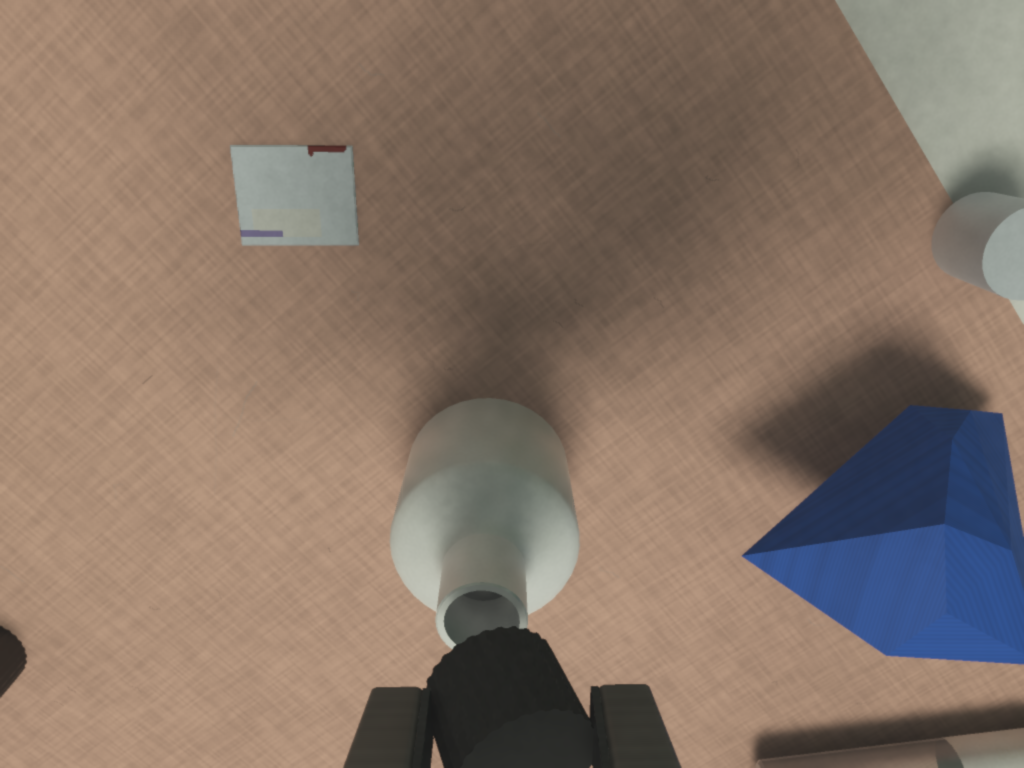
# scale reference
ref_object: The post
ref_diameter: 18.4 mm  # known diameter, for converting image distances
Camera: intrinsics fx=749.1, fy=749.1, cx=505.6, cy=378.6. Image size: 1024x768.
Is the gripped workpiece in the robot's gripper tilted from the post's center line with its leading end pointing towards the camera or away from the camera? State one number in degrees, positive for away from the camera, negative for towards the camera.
-4
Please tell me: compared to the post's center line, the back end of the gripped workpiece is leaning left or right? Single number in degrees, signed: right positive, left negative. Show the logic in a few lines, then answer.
Leading end at (490, 680)
10 mm back along its center line: (510, 727)
If it were straight, that would be at (489, 726)
The difference has a component of 21.2 px right
At about 6.27 px/mm, that's 21.2 / 6.27 = 3.4 mm
Its back end leans asin(3.4 / 10) = 20° that way, so its leading end points left
So: 20
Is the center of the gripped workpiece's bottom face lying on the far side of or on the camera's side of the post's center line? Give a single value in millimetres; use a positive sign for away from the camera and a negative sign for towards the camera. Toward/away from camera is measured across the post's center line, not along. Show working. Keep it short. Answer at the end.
Leading end at (490, 680), post at (481, 622)
Gap along the axis ≈ 19.9 mm
Pushed straight on, it lands at (491, 606)
Its miss has a component of 16.0 px towards the camera
Scale that way ≈ 4.18 px/mm
Offset = 16.0 / 4.18 = 3.8 mm
So: -3.8
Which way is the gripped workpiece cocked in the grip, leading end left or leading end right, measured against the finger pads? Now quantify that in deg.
20 deg left
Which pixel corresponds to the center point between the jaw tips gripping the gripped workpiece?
(510, 711)
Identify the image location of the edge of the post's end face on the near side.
(482, 583)
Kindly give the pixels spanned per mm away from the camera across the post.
4.1
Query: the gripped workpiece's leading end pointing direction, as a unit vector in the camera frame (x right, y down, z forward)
[-0.34, -0.41, 0.85]
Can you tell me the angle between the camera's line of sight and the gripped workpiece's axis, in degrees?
50
